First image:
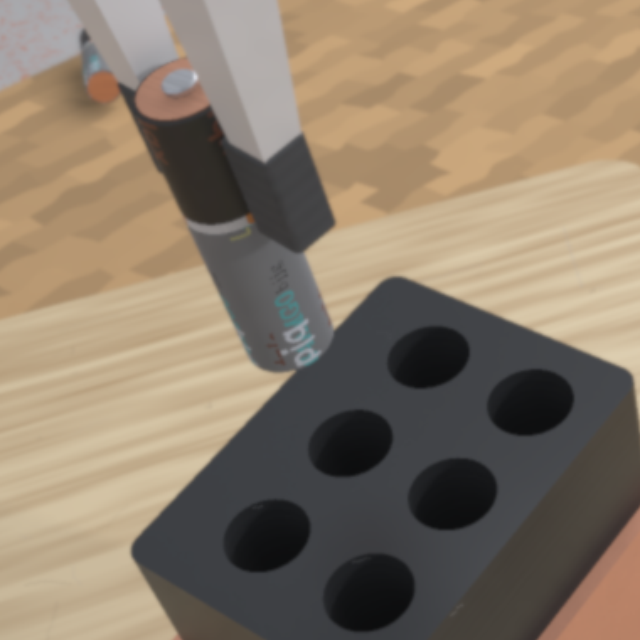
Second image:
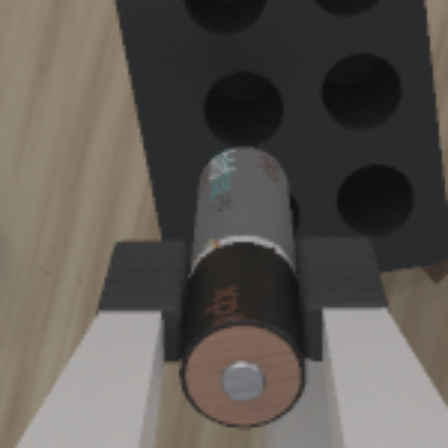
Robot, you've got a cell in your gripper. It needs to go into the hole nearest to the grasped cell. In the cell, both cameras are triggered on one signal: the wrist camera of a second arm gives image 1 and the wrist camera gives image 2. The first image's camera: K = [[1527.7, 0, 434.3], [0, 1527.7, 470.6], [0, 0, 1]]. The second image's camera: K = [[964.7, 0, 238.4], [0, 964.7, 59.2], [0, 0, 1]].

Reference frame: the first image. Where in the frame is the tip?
(290, 340)
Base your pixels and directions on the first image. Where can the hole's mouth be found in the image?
(350, 443)
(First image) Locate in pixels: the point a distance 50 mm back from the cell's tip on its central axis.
(181, 87)
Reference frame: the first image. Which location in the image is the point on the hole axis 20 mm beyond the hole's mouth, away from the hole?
(321, 365)
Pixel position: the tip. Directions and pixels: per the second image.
(243, 187)
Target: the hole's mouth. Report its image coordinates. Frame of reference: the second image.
(243, 109)
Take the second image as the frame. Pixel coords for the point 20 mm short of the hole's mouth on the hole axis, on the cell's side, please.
(245, 148)
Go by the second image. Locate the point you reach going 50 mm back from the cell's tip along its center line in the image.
(243, 376)
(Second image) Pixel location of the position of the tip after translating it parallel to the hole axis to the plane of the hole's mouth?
(241, 126)
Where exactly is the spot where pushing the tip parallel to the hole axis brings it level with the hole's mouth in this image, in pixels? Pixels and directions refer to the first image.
(334, 453)
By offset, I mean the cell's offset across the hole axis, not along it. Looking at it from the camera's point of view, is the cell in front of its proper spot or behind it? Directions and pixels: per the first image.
front
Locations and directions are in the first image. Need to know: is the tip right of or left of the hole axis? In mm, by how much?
left, 3 mm
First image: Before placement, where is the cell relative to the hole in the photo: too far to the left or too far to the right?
It's too far to the left.
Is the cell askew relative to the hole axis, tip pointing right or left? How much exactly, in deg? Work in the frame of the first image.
right, 2°
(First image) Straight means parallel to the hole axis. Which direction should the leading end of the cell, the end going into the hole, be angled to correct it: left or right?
left
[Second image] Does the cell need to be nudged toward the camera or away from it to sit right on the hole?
Toward it
